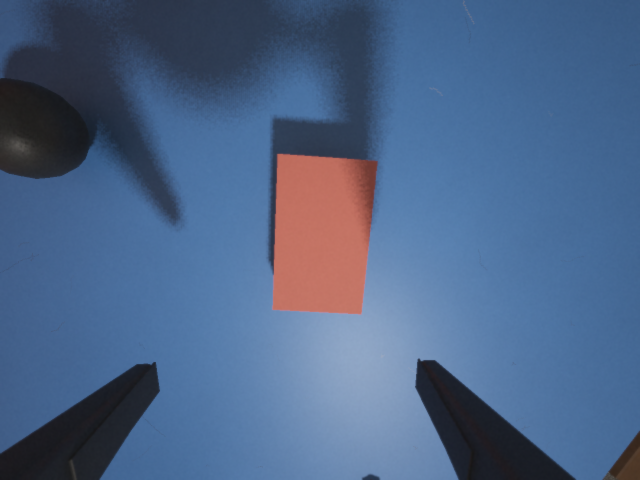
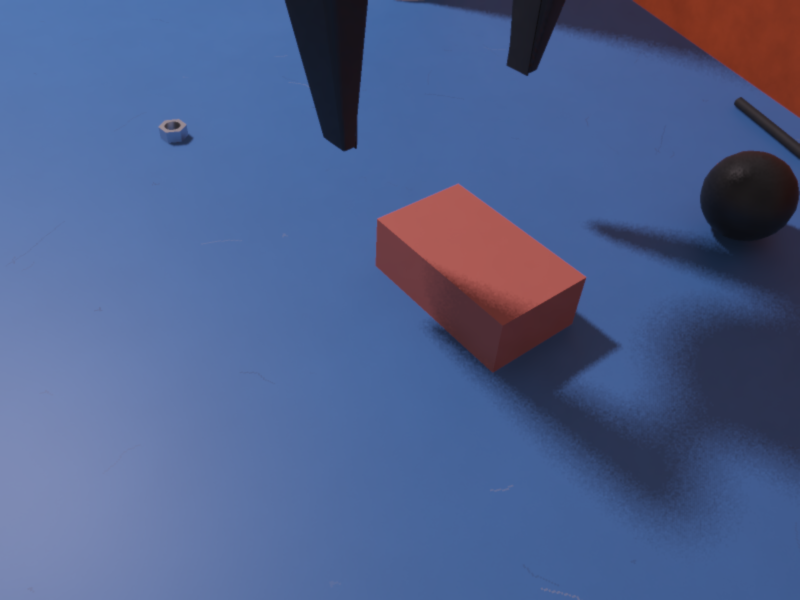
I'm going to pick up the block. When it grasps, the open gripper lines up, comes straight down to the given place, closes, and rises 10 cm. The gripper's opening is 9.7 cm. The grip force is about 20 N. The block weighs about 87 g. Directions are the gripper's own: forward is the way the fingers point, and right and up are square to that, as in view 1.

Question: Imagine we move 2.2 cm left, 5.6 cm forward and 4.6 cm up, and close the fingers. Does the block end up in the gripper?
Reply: No
